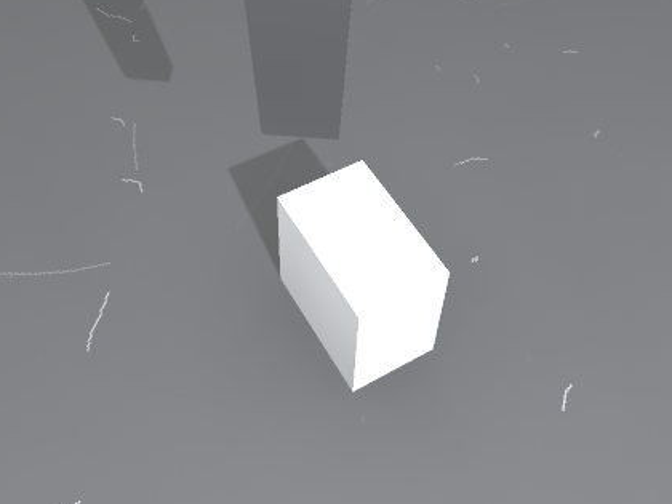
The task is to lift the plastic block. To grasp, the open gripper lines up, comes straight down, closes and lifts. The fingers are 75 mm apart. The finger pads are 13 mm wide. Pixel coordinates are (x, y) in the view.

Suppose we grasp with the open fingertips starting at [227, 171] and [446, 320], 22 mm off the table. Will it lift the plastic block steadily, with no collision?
Yes
